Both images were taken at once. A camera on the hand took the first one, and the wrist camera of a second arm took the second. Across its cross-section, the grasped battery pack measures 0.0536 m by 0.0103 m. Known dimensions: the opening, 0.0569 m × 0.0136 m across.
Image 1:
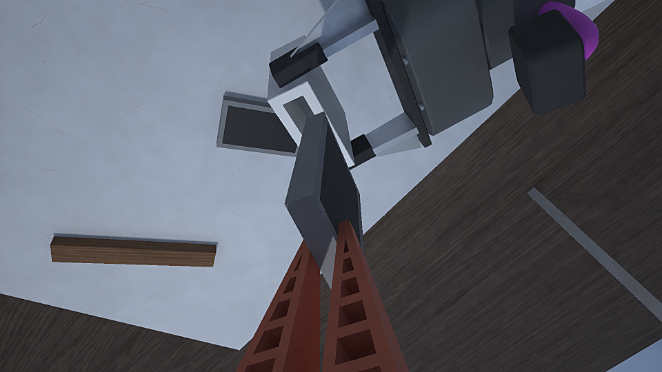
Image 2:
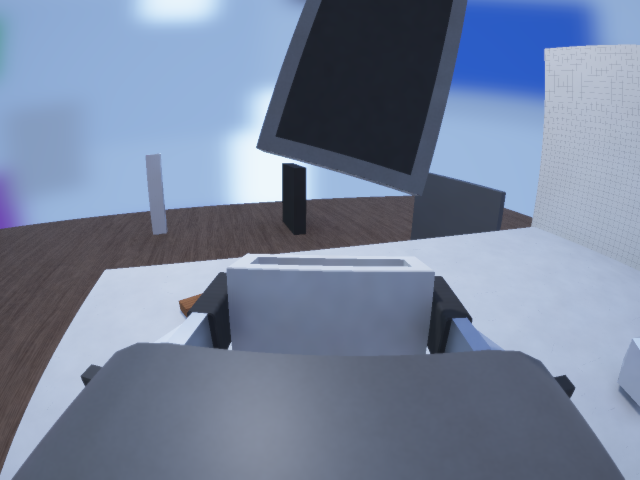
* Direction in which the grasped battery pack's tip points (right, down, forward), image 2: [-0.28, 0.95, 0.15]
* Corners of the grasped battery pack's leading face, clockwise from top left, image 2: (255, 148), (421, 196), (415, 196), (264, 152)
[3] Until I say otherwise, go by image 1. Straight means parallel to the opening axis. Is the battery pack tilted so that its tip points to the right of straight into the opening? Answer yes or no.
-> yes
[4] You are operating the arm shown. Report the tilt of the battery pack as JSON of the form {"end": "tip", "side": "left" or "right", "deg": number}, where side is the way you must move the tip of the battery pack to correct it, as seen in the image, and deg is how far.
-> {"end": "tip", "side": "left", "deg": 5}
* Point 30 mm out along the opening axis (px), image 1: (317, 165)
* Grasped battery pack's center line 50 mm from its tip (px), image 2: (378, 36)
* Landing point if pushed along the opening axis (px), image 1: (330, 125)
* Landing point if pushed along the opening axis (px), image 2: (336, 269)
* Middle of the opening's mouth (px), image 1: (314, 135)
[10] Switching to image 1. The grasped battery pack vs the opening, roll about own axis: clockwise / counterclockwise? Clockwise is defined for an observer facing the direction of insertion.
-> Clockwise
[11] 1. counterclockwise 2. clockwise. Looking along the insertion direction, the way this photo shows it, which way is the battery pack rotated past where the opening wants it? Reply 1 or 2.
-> 2
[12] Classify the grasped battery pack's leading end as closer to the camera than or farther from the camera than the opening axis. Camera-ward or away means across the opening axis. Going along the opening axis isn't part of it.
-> Closer
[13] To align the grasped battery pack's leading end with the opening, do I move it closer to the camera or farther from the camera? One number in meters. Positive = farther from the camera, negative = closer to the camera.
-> 0.006
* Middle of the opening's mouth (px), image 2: (330, 261)
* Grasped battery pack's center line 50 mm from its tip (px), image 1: (332, 203)
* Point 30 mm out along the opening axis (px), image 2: (332, 178)
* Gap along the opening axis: 0.032 m
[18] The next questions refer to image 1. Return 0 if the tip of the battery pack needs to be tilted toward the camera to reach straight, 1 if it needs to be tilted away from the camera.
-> 0
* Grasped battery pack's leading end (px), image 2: (338, 171)
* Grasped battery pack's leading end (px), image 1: (334, 157)
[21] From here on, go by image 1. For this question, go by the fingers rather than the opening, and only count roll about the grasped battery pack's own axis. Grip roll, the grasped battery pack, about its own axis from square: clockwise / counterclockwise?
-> Clockwise
